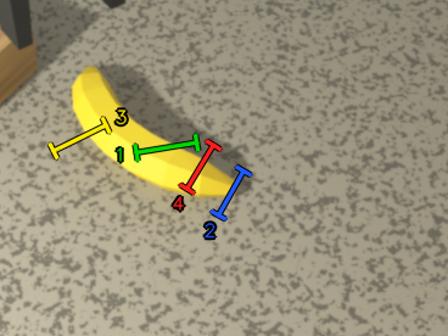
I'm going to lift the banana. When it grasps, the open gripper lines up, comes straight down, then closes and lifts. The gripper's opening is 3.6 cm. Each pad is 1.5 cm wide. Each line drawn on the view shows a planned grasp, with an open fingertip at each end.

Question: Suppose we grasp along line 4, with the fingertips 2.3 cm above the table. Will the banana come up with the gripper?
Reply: No.
